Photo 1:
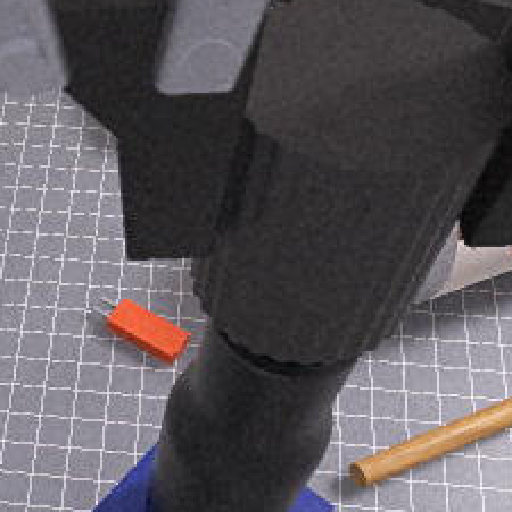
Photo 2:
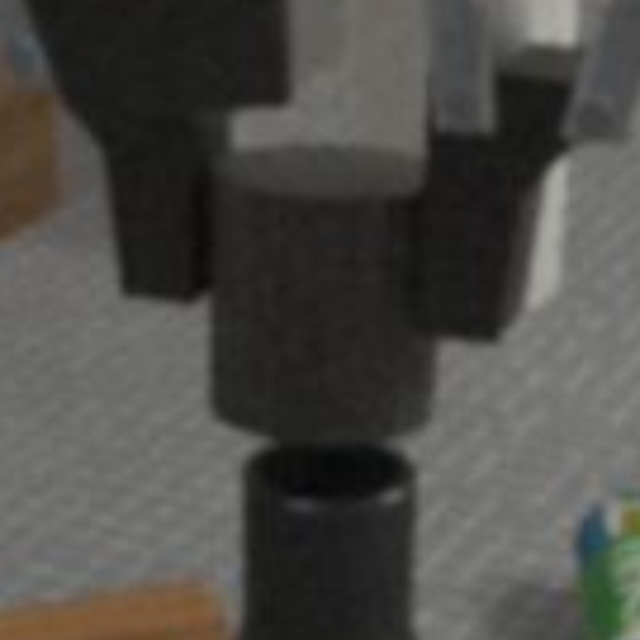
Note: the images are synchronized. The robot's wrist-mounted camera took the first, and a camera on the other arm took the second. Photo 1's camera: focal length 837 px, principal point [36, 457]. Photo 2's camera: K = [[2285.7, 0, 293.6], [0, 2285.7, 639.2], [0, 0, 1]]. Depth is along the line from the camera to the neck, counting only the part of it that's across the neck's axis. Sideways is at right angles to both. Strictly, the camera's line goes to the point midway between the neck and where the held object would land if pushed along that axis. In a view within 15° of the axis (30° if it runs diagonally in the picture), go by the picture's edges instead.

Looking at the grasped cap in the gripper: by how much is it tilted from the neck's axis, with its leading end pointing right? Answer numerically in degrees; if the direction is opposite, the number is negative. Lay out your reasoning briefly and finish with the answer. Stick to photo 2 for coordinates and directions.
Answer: Leading end at [321, 408]
30 mm back along its center line: [330, 171]
If it were straight, that would be at [323, 176]
The difference has a component of 6.2 px right
At about 8.34 px/mm, that's 6.2 / 8.34 = 0.7 mm
Its upper end leans asin(0.7 / 30) = 1° that way, so its leading end points left
Final answer: -1
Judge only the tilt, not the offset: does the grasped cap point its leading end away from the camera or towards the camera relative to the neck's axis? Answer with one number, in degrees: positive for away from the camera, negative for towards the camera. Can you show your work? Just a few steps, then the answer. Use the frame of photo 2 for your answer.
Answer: If it were straight, the grasped cap would be seen about 66° from end-on
It's seen about 71° from end-on
Its upper end leans 71 - 66 = 5° away from the camera, so its leading end points towards the camera
Final answer: -5
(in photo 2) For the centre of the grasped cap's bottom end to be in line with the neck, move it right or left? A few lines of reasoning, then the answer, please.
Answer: Leading end at [321, 408], neck at [329, 468]
Gap along the axis ≈ 8.4 mm
Pushed straight on, it lands at [320, 468]
Its miss has a component of 9.1 px left
Scale that way ≈ 7.83 px/mm
Offset = 9.1 / 7.83 = 1.2 mm
Final answer: Right
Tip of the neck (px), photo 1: [291, 310]
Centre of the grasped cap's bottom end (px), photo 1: [298, 278]
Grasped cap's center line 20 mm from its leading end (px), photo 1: [339, 156]
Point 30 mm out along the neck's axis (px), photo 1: [356, 152]
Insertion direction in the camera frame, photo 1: [0.04, 0.42, 0.91]
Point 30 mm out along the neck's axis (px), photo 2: [332, 243]
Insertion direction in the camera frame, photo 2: [-0.01, 0.87, 0.49]
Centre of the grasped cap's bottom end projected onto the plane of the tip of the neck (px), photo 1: [284, 314]
